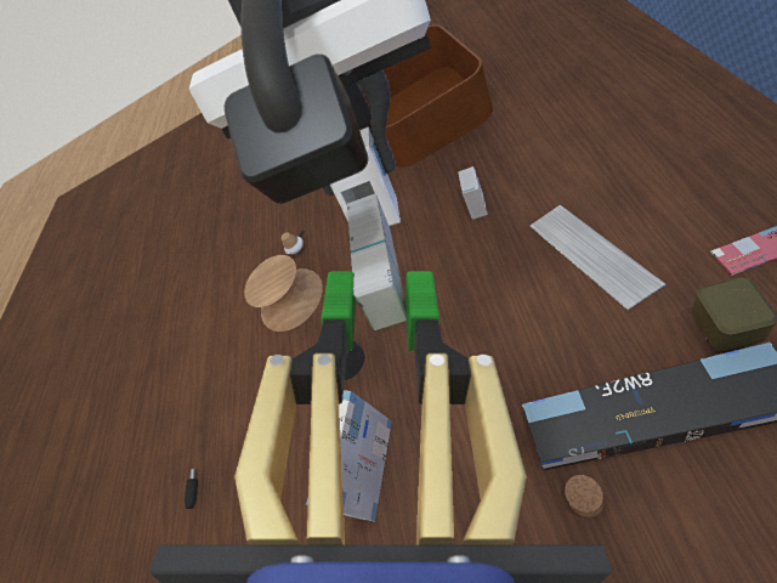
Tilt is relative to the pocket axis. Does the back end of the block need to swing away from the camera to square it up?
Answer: No
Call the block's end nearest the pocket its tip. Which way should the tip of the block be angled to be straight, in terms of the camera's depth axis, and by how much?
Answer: Away from the camera, 4.6°
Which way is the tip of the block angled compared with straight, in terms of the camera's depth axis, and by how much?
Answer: Toward the camera, 4.6°
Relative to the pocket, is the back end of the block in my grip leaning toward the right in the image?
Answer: Yes
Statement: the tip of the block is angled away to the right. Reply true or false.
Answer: false
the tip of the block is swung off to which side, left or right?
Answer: left
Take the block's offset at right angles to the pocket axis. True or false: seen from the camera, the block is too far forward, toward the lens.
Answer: True
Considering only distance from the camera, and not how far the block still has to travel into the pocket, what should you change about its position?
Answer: Move it farther from the camera
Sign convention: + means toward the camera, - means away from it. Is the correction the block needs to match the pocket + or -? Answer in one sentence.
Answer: The correction is -.
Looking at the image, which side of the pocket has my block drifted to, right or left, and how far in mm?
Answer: Right, 3 mm
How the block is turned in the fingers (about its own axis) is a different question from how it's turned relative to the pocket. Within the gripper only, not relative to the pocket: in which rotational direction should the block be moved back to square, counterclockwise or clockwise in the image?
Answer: Clockwise
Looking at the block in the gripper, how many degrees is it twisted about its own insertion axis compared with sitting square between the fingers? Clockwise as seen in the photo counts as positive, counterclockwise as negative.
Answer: -19.2°
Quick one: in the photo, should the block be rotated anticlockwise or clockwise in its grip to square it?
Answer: It should be rotated clockwise in its grip.
